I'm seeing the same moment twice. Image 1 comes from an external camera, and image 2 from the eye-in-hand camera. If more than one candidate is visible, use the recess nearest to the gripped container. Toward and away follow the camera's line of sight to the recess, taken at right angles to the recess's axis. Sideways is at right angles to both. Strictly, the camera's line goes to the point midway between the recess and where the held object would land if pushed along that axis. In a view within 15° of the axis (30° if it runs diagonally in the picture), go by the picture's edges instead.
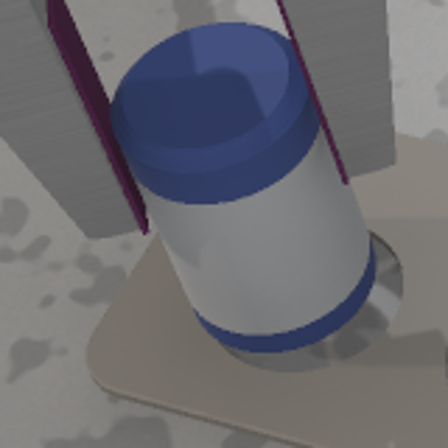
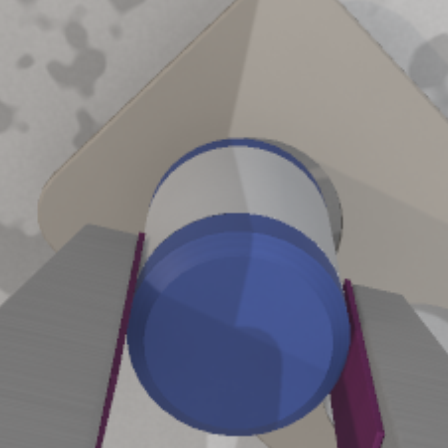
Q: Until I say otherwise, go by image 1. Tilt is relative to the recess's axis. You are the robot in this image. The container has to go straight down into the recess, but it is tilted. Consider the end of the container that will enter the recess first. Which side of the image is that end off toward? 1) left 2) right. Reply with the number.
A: 2
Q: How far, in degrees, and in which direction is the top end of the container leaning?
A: 3° to the left
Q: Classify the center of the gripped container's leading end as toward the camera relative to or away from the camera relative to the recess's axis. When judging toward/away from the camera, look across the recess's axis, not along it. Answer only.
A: away
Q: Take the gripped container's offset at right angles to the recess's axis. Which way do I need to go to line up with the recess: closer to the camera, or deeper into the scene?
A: Closer to the camera.
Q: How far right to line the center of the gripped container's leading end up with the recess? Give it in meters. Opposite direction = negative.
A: +0.0019
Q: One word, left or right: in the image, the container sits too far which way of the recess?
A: left
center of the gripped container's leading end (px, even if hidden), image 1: [288, 287]
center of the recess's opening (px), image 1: [305, 293]
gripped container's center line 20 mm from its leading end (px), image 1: [248, 190]
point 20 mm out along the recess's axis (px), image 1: [276, 195]
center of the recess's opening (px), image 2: [249, 227]
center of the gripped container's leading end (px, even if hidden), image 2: [237, 220]
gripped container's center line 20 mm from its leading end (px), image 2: [238, 275]
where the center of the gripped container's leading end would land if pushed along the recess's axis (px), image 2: [237, 218]
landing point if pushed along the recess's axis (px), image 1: [289, 291]
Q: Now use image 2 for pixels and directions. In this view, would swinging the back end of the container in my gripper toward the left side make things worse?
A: Yes
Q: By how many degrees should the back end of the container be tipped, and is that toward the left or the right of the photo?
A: 3°, toward the right.
